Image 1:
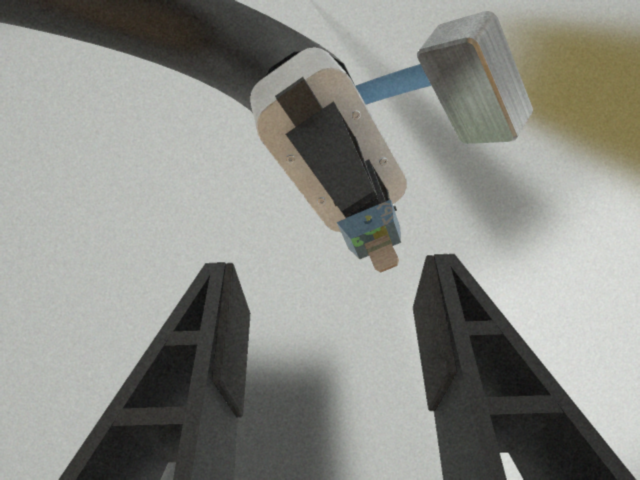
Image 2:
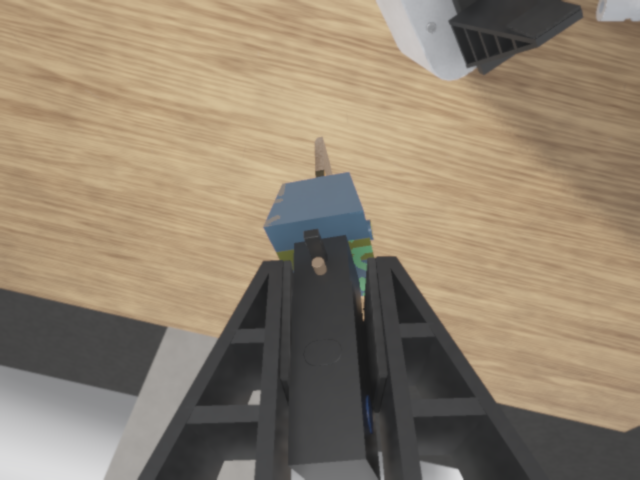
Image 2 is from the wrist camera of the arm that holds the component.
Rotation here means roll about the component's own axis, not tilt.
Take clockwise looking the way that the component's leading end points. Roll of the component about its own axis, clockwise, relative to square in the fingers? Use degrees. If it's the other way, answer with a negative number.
-10
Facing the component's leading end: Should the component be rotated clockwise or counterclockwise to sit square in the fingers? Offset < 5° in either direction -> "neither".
Counterclockwise
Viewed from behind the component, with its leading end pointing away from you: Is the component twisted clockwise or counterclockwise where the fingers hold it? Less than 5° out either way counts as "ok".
Counterclockwise
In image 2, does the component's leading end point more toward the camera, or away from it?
Away
